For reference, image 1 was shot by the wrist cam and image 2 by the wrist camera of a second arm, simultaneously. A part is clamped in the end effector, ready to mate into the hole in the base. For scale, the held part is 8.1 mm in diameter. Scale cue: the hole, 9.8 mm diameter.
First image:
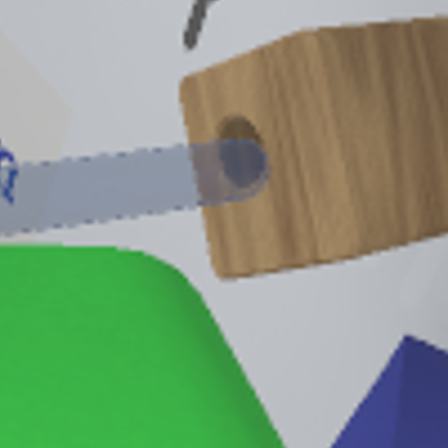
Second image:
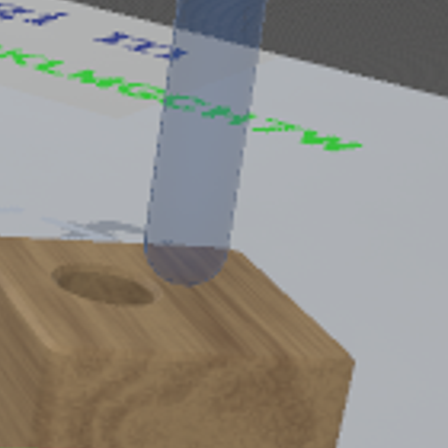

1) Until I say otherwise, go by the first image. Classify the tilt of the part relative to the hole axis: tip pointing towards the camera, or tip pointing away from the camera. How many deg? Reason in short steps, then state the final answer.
If it were straight, the part would be seen about 49° from end-on
It's seen about 51° from end-on
Its back end leans 51 - 49 = 2° away from the camera, so its tip points towards the camera
Answer: 2° towards
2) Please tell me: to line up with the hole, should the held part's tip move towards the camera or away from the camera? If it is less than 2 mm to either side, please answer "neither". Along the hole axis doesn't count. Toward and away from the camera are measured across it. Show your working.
The first image: tip at [262, 165], hole at [237, 153]
The second image: tip at [180, 282], hole at [106, 283]
Let g be the gap along the axis, d the offset away from the first image's camera, and s the offset downward in the first image
s ≈ 2.2 mm
In the first image it looks -3.1 mm out along the axis: 0.76 g + 0.65 d - 0.01 s = -3.1
In the second image it looks 7.0 mm across the axis (right is positive): -0.95 d + 0.32 s = 7.0
Solving: g = 1.6 mm, d = -6.6 mm
Answer: away
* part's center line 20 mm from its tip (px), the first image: [141, 183]
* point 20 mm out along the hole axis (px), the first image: [122, 172]
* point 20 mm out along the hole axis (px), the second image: [141, 94]
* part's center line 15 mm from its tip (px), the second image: [201, 139]
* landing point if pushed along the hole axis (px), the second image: [177, 297]
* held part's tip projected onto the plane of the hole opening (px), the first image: [270, 164]
